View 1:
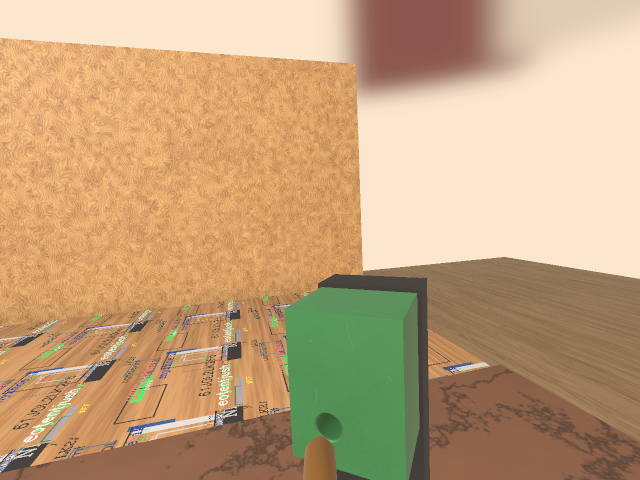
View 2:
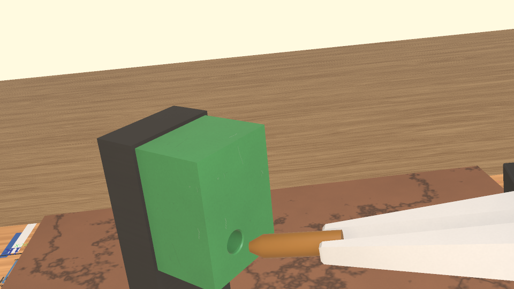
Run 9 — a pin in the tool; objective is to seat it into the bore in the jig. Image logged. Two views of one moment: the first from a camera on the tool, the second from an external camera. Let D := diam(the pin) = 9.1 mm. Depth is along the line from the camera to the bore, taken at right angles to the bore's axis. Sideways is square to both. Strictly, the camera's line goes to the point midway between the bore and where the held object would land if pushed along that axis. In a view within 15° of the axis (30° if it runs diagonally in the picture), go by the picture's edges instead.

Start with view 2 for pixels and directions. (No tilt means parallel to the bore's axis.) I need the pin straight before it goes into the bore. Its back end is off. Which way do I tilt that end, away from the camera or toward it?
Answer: Toward the camera.

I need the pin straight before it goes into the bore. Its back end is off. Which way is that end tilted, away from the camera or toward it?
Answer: Away from the camera.

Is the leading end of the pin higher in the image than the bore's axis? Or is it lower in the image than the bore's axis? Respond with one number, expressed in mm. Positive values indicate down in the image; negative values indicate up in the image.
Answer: 0

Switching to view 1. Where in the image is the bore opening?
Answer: (328, 427)

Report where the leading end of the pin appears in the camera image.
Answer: (319, 441)

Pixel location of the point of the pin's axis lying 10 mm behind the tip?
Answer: (319, 463)

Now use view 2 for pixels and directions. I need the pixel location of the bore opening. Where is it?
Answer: (235, 242)

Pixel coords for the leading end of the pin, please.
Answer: (250, 246)

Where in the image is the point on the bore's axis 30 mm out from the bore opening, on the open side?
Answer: (302, 264)

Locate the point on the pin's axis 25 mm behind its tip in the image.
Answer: (316, 243)

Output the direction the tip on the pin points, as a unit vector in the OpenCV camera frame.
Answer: [-0.96, 0.10, 0.25]

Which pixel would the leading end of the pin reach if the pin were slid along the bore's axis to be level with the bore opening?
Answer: (235, 242)

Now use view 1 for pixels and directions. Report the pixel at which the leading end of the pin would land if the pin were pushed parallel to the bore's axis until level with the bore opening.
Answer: (328, 427)

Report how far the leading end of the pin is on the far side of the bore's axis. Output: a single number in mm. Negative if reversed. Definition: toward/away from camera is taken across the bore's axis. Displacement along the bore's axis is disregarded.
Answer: 0

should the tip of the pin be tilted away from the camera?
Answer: no

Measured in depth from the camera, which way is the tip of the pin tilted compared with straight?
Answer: Away from the camera
